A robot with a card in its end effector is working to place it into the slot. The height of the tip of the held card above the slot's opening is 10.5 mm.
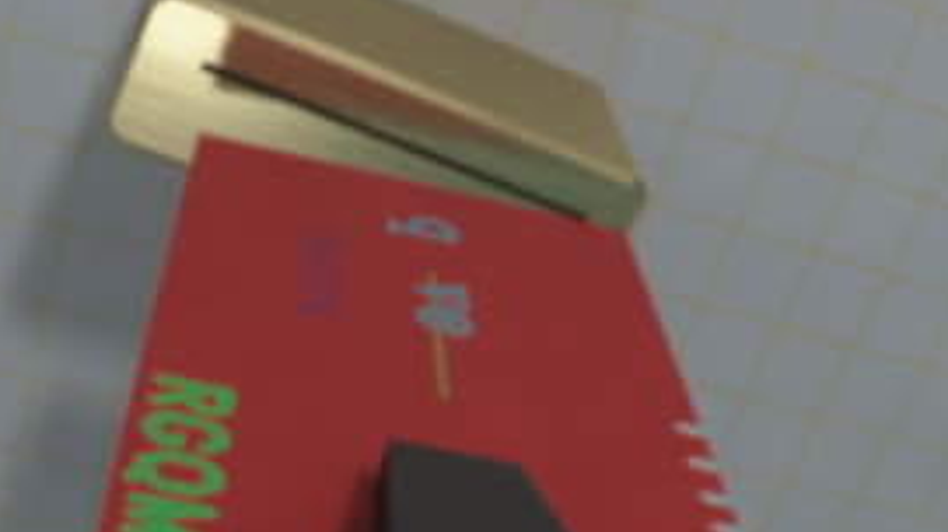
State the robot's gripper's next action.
Tilt the card's back end 2 degrees away from the camera, pivoting on its tip. Turn it 10 degrees clockwise, as seen from its back end. Shift the card 1.5 mm left and 1.2 mm toward the camera. Then push it straight in.

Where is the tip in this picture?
(415, 184)

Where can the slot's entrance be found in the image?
(399, 143)

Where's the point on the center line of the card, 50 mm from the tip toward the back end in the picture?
(434, 381)

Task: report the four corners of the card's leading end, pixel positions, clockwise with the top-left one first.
(210, 134), (614, 228), (612, 234), (208, 141)

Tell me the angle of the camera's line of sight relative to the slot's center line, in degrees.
23 degrees

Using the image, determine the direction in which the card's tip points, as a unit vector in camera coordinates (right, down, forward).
[-0.06, -0.49, 0.87]

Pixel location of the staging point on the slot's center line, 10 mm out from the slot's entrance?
(402, 174)

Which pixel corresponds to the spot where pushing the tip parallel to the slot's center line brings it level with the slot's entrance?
(411, 151)
